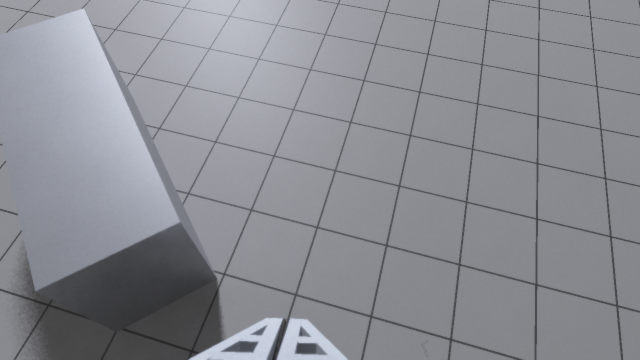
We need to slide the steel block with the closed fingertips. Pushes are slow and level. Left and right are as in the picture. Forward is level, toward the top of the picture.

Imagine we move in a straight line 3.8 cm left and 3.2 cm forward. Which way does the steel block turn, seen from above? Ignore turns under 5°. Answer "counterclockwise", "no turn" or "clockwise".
no turn
